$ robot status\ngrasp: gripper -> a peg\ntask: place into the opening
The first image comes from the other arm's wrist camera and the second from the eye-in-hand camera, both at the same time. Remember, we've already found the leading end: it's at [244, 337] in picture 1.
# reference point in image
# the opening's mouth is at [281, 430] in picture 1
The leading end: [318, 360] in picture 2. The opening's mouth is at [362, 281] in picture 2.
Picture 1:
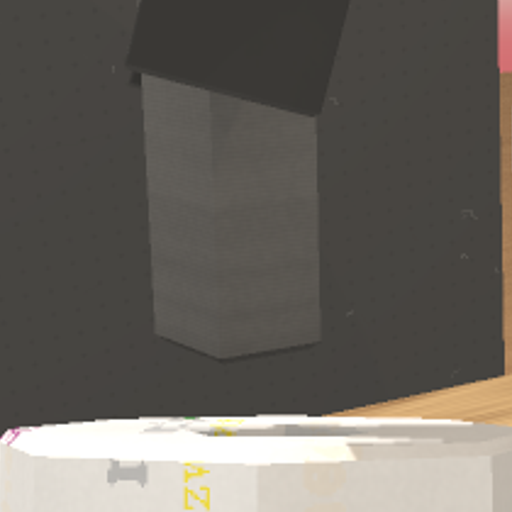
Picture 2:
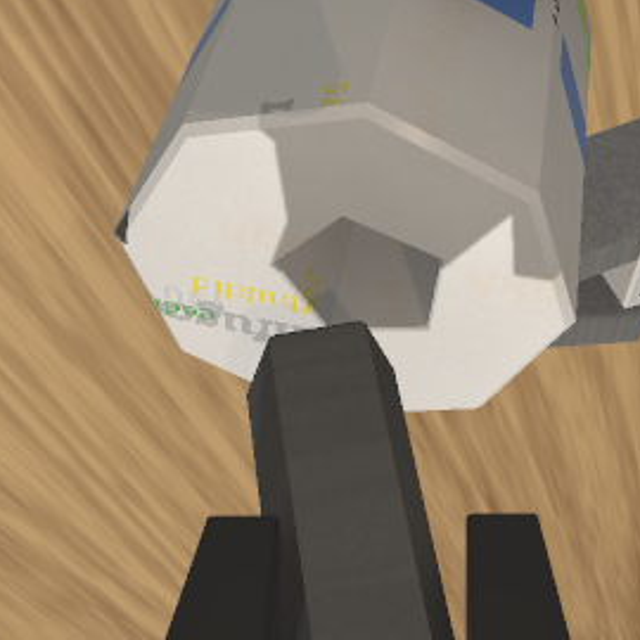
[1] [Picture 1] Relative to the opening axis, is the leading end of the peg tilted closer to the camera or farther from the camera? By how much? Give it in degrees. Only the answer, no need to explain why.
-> Farther, 19.8°

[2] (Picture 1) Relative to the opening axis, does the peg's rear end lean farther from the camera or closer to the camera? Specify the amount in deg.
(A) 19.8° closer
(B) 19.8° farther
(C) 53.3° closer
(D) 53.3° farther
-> A

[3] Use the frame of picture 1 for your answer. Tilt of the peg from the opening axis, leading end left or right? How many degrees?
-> Right, 2.0°

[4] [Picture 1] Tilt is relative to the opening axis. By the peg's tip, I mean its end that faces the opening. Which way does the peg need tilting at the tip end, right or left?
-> Left

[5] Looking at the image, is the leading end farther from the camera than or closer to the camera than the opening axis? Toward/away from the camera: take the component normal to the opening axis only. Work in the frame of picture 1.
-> Farther

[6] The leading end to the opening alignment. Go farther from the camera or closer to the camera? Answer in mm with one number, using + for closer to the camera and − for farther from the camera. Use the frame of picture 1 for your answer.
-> +3.4

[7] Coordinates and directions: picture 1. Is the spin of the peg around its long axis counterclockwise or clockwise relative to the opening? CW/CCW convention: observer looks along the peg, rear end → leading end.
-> Counterclockwise

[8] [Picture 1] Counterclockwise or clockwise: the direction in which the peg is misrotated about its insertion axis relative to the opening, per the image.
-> counterclockwise
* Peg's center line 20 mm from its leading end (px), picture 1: [237, 152]
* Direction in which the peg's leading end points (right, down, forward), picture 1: [0.02, 0.97, 0.25]
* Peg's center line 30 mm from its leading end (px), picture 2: [362, 609]
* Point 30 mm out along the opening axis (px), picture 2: [312, 502]
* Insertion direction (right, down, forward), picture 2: [0.14, -0.62, 0.77]
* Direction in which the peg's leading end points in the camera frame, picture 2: [-0.20, -0.66, 0.72]
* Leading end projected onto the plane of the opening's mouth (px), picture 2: [334, 298]
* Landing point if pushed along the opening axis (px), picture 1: [243, 428]

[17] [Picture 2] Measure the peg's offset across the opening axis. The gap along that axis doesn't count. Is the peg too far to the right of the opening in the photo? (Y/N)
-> N

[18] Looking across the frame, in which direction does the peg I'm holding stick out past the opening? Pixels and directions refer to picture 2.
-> To the left.

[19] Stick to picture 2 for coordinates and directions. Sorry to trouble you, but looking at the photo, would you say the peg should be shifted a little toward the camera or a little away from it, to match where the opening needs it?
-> toward

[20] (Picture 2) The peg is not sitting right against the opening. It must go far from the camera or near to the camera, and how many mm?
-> Near to the camera, by 4.3 mm.
